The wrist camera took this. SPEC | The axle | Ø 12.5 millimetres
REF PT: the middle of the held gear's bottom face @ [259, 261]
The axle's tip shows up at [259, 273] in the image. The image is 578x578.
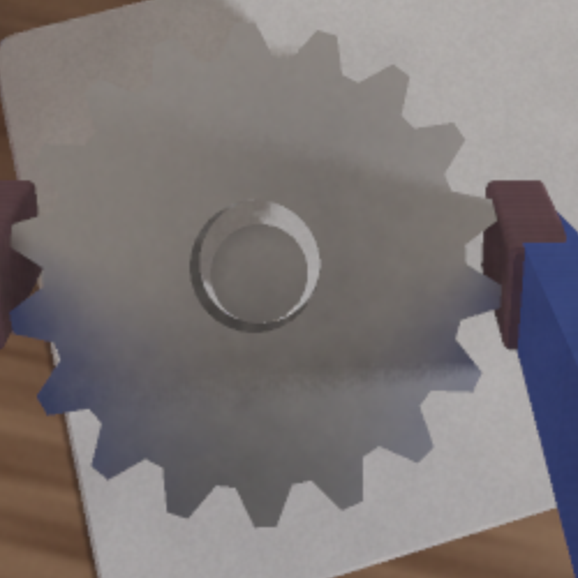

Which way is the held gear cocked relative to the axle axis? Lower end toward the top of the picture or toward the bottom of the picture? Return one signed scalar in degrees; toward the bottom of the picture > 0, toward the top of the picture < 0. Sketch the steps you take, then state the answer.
Lower end at [259, 261]
10 mm back along its center line: [254, 266]
If it were straight, that would be at [256, 256]
The difference has a component of 9.8 px toward the bottom of the picture
At about 8.95 px/mm, that's 9.8 / 8.95 = 1.1 mm
Its tail end leans asin(1.1 / 10) = 6° that way, so its lower end points toward the top of the picture
=> -6

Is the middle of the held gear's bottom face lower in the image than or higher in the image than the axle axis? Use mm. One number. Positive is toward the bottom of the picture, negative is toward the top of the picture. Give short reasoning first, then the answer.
Lower end at [259, 261], axle at [259, 273]
Gap along the axis ≈ 5.4 mm
Pushed straight on, it lands at [261, 263]
Its miss has a component of 9.6 px toward the top of the picture
Scale that way ≈ 7.94 px/mm
Offset = 9.6 / 7.94 = 1.2 mm
=> -1.2

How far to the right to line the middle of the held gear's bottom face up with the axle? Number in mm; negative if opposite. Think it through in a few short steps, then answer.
Lower end at [259, 261], axle at [259, 273]
Gap along the axis ≈ 5.4 mm
Pushed straight on, it lands at [261, 263]
Its miss has a component of 1.9 px to the right
Scale that way ≈ 7.78 px/mm
Offset = 1.9 / 7.78 = 0.2 mm
=> -0.2
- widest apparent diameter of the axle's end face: 100 px
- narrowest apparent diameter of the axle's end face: 97 px
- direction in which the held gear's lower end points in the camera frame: [0.00, 0.15, 0.99]
